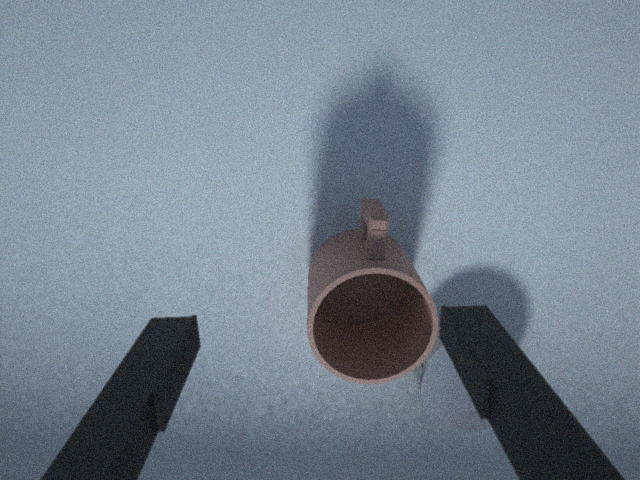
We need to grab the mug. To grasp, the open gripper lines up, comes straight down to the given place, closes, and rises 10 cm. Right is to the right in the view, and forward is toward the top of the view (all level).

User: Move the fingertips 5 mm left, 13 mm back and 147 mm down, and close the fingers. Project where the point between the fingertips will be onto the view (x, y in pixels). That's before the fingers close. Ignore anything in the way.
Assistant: (308, 232)

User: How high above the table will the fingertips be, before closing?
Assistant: 40 mm

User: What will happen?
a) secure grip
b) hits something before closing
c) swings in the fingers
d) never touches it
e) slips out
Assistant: b
